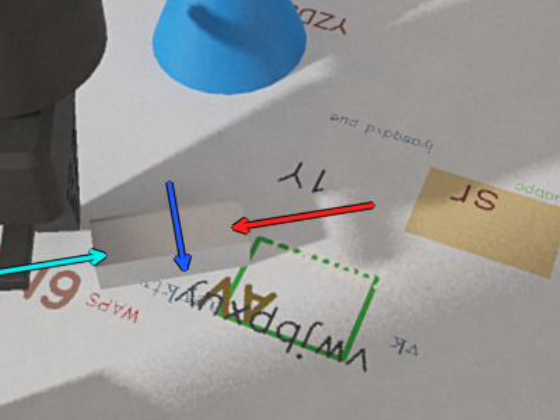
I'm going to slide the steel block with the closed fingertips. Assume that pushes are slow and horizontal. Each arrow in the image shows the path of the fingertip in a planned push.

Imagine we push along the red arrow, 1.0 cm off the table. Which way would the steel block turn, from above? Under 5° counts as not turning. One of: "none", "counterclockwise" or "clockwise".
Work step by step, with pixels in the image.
The push goes from (372, 205) to (234, 227).
In the image, it goes mostly left.
The center of mass is at (170, 242). Projected to the push's height, it's at (169, 238).
The push's line passes through the center of mass.
Pushing left, through the center of mass, slides it with almost no turn.
Answer: none
